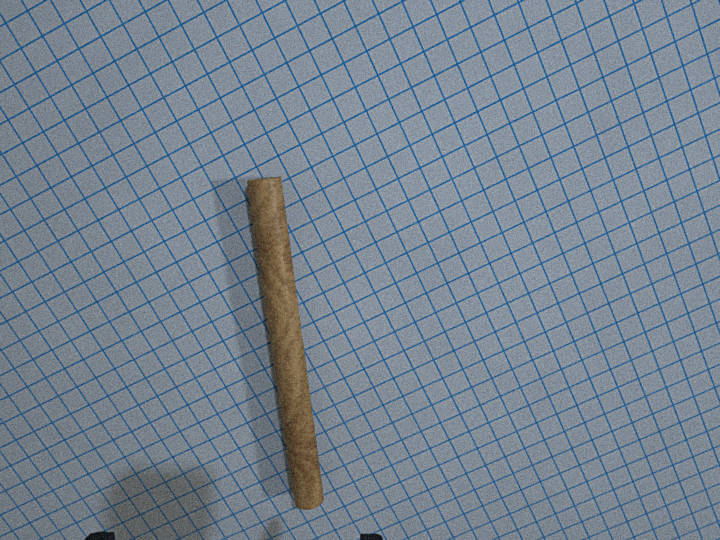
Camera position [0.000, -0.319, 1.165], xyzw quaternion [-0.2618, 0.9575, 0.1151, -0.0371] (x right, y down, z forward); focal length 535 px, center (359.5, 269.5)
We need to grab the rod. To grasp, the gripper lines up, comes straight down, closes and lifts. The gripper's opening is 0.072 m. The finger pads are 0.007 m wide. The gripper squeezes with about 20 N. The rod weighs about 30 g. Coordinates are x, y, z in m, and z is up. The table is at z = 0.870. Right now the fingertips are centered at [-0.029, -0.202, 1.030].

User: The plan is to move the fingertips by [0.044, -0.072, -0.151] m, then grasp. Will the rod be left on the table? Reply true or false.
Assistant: false

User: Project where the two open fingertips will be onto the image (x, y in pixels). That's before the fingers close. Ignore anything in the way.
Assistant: [219, 197] and [355, 199]

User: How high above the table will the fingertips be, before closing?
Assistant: 0.010 m

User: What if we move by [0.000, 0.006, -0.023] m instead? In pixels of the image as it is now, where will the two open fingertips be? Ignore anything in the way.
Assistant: [137, 502] and [350, 504]

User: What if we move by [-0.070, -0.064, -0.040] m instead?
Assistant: [416, 410] and [615, 412]

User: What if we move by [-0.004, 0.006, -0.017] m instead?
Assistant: [141, 521] and [360, 523]
